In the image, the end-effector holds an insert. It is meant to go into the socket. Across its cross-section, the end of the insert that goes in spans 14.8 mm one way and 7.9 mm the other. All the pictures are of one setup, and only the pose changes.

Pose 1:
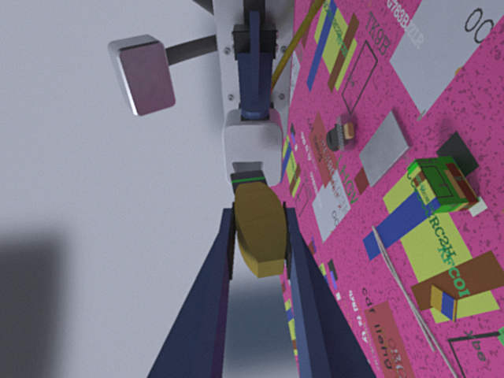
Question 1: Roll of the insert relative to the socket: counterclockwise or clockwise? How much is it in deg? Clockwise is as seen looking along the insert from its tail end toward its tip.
0 deg
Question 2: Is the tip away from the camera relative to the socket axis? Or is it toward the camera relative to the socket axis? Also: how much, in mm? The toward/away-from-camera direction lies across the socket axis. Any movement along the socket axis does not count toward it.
toward, 1.9 mm
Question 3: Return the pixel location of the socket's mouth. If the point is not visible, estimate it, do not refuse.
[248, 169]

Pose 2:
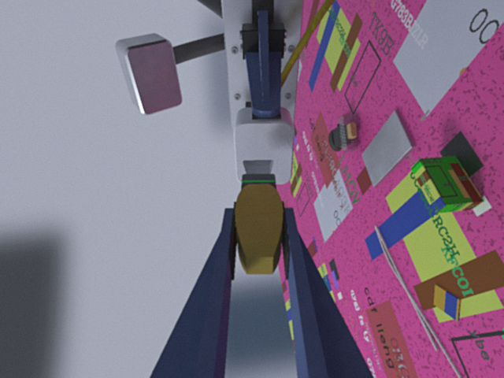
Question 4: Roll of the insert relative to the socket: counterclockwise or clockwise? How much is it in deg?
0 deg
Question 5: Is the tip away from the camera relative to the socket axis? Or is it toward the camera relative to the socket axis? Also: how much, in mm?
0.0 mm
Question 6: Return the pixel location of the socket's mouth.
[258, 167]

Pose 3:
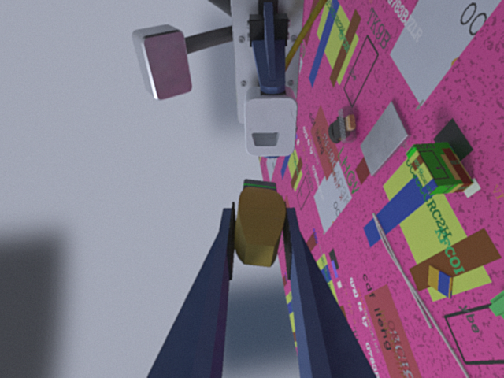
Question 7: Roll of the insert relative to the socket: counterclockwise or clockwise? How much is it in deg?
clockwise, 8 deg
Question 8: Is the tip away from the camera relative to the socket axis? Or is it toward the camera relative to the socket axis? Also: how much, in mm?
away, 6.7 mm
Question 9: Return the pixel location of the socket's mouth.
[265, 139]

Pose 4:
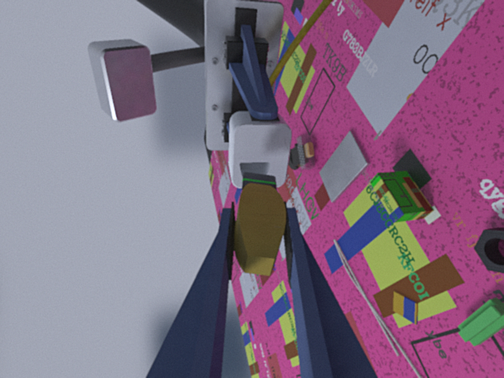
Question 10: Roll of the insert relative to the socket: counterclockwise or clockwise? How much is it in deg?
clockwise, 5 deg
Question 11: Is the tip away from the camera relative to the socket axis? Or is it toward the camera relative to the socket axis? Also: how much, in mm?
toward, 0.1 mm
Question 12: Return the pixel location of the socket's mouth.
[254, 170]
